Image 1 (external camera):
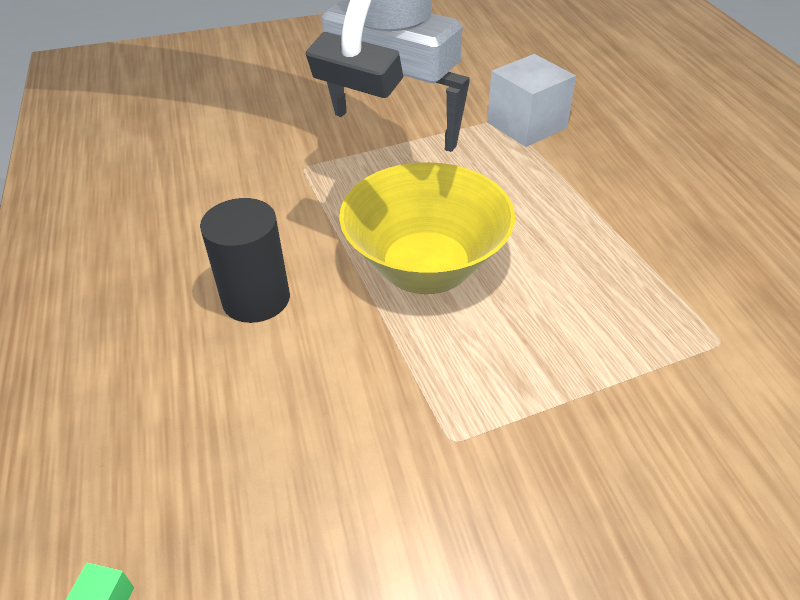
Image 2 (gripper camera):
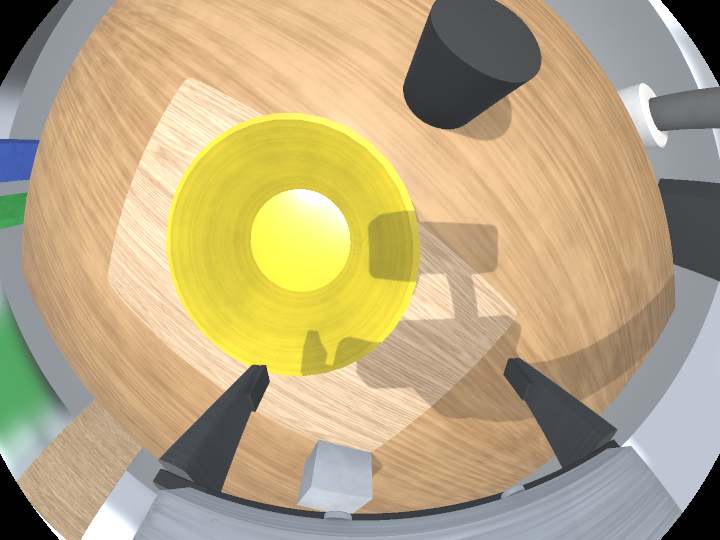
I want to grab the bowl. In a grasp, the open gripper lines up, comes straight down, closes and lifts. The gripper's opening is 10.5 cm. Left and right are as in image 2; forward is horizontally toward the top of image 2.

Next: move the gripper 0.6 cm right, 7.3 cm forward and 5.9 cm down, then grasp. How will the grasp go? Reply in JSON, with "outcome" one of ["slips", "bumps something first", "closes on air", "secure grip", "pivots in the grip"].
{"outcome": "pivots in the grip"}

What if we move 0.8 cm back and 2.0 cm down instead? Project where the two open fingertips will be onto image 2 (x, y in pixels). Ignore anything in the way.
[283, 362] and [484, 358]

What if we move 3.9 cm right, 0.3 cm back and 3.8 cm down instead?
[360, 338] and [526, 328]
